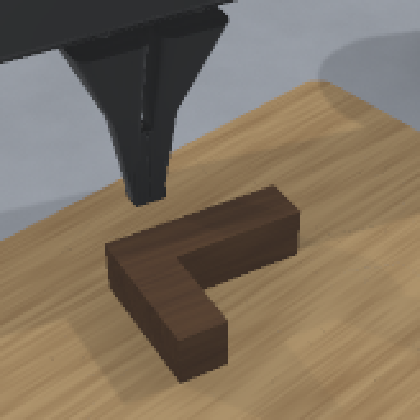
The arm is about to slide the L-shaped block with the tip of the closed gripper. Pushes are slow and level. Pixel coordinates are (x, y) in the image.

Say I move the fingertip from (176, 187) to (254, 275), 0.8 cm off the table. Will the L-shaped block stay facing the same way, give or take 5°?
No.
